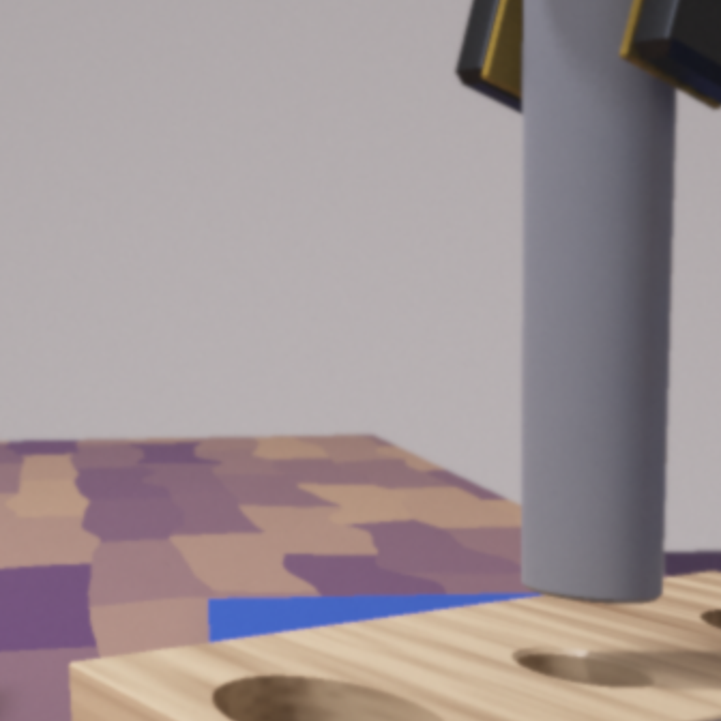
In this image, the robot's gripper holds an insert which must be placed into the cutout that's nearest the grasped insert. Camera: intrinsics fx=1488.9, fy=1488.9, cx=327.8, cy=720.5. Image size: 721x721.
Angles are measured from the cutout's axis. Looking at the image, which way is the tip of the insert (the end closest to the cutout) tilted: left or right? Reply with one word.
right

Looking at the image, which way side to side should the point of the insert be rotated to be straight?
Left
